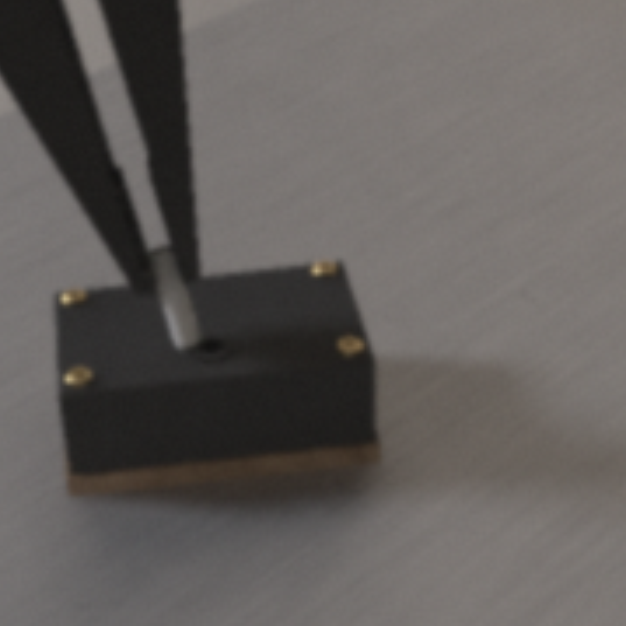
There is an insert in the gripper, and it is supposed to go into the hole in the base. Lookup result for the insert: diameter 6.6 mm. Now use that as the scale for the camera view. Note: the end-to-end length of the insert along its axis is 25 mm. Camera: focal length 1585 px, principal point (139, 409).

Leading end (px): (188, 341)
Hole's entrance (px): (210, 344)
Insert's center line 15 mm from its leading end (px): (171, 286)
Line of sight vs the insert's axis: 70°
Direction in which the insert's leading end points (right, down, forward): [0.30, 0.88, 0.37]
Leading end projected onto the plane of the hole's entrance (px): (189, 345)
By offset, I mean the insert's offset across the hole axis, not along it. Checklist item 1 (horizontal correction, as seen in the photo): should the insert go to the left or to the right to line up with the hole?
Right
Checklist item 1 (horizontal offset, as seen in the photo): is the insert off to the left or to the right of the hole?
Left
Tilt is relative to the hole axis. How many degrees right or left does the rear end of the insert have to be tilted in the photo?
12° right.
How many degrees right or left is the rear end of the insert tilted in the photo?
12° left.
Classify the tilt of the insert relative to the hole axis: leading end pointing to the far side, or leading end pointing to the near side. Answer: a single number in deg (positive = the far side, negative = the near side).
-13
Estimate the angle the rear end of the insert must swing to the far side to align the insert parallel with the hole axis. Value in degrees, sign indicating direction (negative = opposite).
-13
